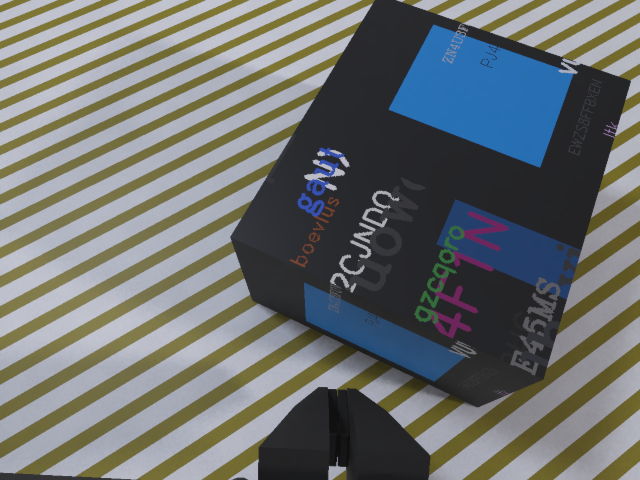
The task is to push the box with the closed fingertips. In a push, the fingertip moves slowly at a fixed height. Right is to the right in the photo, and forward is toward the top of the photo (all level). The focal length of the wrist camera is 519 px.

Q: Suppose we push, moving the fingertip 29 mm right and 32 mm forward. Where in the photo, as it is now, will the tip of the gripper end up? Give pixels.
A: (435, 289)

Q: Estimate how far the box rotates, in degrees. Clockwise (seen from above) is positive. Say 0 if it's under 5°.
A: -14
